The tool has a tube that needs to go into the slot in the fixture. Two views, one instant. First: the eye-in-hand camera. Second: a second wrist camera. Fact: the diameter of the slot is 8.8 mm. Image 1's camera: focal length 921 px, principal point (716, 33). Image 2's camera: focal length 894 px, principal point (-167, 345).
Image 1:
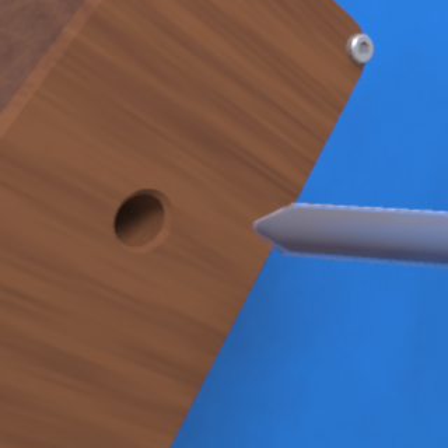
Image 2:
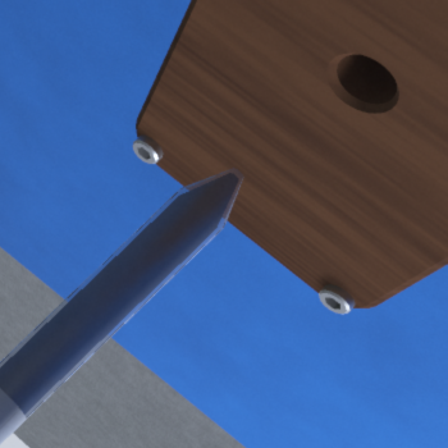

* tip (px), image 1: (257, 226)
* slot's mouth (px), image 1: (144, 220)
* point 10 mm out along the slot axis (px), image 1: (186, 225)
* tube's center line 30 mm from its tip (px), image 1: (410, 237)
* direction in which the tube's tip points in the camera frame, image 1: [-0.94, 0.02, 0.33]
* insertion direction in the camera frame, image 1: [-0.92, 0.00, 0.38]
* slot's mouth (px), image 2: (361, 84)
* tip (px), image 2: (237, 173)
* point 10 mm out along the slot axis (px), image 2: (315, 132)
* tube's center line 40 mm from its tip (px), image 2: (36, 367)
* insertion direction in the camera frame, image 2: [0.71, -0.70, 0.10]
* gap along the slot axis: 20.5 mm
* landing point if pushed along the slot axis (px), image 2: (331, 77)
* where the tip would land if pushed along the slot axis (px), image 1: (169, 217)

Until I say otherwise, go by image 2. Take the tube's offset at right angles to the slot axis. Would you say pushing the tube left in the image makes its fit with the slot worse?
Yes

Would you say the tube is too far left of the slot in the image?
Yes

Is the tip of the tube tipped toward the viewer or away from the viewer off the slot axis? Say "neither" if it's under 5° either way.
neither

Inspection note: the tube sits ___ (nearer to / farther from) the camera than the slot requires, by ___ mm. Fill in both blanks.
Farther from, 2.6 mm

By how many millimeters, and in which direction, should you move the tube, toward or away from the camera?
2.6 mm toward the camera

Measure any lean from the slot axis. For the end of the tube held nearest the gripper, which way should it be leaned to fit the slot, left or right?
right
